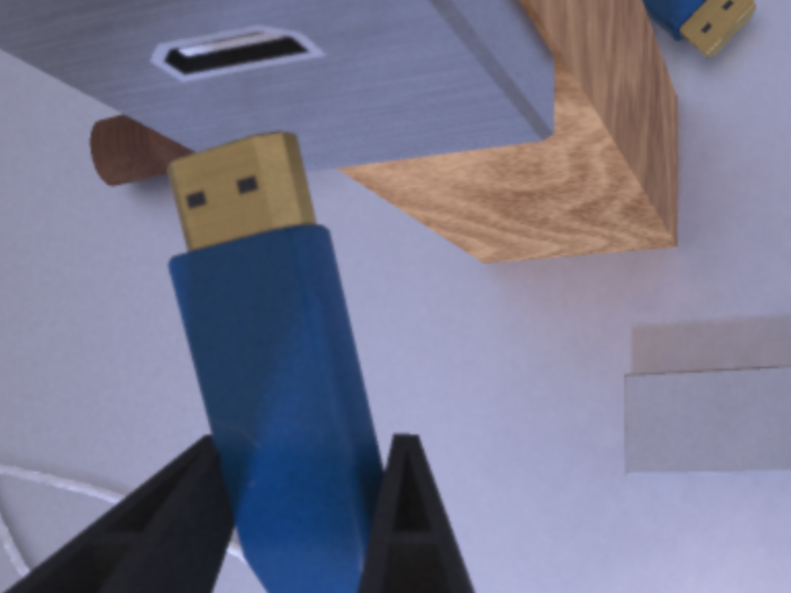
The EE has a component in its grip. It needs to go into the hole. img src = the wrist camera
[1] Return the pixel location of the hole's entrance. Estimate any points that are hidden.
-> (230,52)

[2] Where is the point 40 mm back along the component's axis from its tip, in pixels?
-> (318,535)

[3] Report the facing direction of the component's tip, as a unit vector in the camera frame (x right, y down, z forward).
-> [-0.20, -0.96, -0.18]

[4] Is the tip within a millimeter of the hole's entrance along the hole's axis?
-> No

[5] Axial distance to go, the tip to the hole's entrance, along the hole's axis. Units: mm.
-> 9.1 mm

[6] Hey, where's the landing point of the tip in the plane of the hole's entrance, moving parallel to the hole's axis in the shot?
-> (224,57)

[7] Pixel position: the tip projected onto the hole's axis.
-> (229,144)

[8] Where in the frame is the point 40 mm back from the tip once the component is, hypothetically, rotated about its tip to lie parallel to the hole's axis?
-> (223,556)

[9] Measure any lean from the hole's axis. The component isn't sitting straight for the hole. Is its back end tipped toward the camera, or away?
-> Away

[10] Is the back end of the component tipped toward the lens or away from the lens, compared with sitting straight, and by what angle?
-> Away from the lens, 8°

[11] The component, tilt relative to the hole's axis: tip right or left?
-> Left

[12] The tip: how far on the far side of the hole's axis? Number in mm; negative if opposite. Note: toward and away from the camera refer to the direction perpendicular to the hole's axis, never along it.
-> 1.3

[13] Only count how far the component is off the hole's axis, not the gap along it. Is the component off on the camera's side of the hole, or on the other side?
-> the other side

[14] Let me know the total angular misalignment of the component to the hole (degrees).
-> 16 degrees
